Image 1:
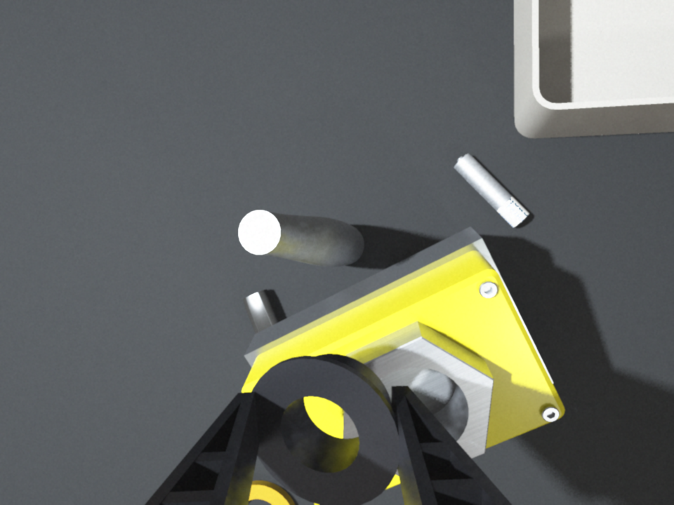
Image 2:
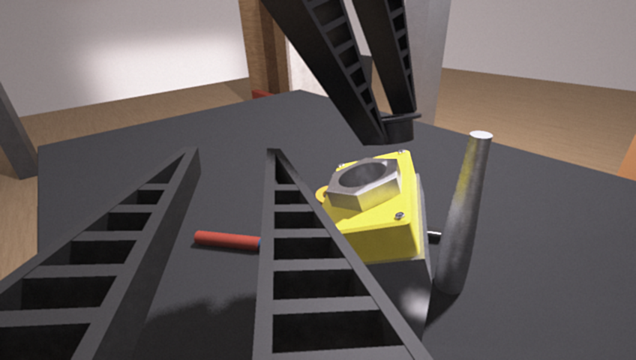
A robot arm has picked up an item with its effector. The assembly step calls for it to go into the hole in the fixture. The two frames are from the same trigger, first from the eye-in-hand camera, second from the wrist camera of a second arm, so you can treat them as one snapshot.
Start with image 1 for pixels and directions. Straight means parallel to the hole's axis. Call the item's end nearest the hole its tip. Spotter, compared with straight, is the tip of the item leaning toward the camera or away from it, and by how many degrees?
Away from the camera, 2.7°

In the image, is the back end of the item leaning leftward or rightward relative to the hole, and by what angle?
Leftward, 16.0°

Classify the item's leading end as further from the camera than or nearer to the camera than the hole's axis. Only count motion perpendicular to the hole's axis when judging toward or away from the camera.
nearer

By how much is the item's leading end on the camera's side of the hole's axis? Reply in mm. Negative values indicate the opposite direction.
+12.3

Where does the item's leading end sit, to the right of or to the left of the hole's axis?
left
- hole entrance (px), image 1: (416, 413)
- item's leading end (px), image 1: (338, 404)
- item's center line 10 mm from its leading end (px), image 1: (327, 422)
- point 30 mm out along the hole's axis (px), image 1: (427, 479)
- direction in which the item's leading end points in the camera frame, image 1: [0.33, -0.22, 0.92]
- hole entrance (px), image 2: (361, 174)
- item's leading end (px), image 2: (389, 141)
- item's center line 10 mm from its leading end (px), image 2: (388, 126)
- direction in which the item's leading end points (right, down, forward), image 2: [0.13, 0.96, 0.24]
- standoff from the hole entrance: 12.6 mm
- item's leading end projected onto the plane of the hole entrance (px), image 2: (393, 157)
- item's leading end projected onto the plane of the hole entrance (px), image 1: (340, 382)

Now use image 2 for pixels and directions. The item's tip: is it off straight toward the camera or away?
Toward, by 11.4°.

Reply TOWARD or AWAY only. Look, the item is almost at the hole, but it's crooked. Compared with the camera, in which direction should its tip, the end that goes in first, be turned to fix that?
AWAY
